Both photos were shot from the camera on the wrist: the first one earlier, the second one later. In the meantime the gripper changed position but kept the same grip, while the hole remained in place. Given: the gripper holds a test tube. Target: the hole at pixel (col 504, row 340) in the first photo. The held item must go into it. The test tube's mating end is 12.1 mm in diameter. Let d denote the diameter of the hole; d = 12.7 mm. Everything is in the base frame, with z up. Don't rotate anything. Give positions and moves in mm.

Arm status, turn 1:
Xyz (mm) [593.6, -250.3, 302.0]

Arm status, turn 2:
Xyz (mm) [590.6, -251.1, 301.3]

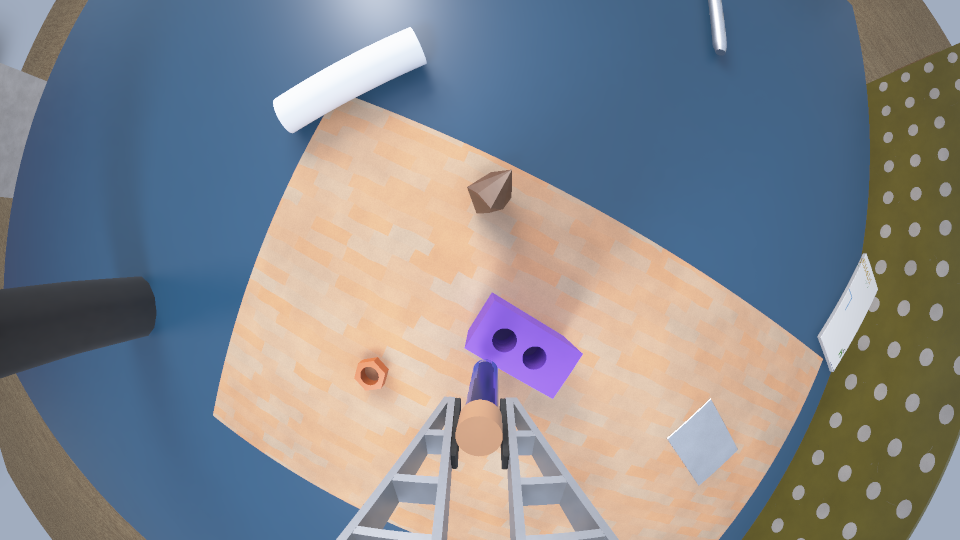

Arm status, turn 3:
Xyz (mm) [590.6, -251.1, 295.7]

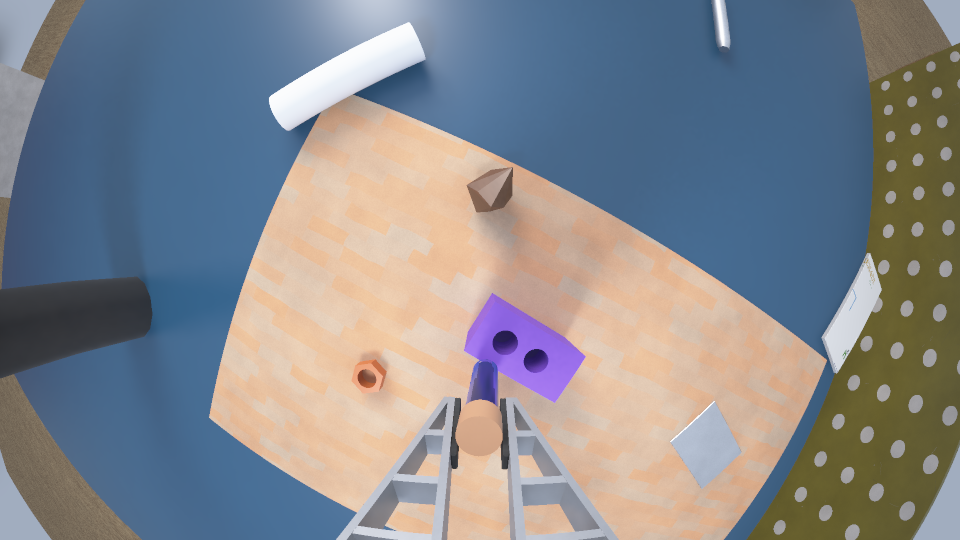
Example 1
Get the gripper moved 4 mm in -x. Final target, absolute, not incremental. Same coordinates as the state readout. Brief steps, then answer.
Now at [590.6, -251.1, 295.7]
Move by [-4.0, 0.0, 0.0]
x: 590.6 - 4.0 = 586.6
y: -251.1 + 0.0 = -251.1
z: 295.7 + 0.0 = 295.7
=> [586.6, -251.1, 295.7]

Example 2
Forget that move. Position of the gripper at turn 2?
[590.6, -251.1, 301.3]
